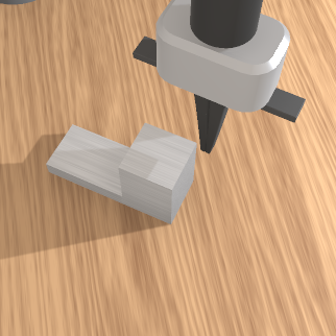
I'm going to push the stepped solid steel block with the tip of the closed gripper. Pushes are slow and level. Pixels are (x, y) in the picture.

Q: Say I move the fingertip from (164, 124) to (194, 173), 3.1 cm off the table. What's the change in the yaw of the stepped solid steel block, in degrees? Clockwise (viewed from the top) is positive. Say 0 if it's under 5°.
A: 15

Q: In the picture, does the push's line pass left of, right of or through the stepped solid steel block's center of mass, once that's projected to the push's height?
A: Right of it

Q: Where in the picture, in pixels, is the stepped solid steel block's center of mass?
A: (141, 171)

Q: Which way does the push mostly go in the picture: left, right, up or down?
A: down
